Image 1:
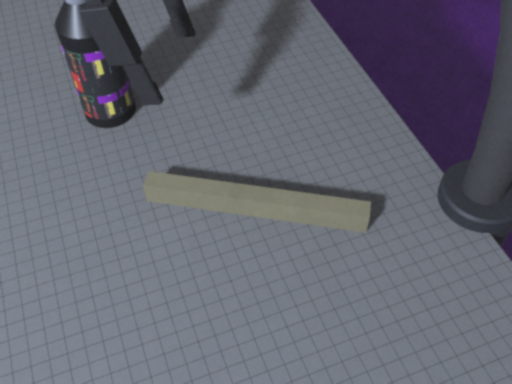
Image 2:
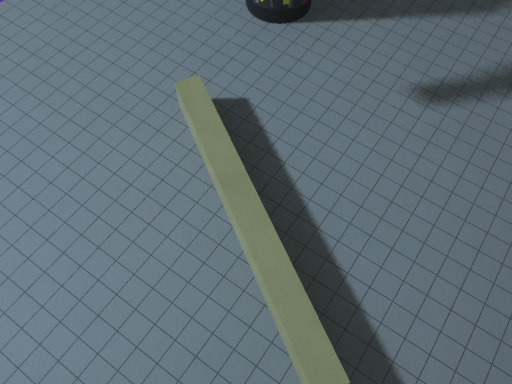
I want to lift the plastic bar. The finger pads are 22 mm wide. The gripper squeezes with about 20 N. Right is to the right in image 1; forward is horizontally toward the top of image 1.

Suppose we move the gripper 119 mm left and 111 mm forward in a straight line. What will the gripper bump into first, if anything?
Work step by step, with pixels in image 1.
Path of the gripper's tip: [171, 67] to [81, 8]
Height above the table: 112 mm to 112 mm
After 100 mm, a finger hits the bottle at [76, 41].
Answer: The bottle
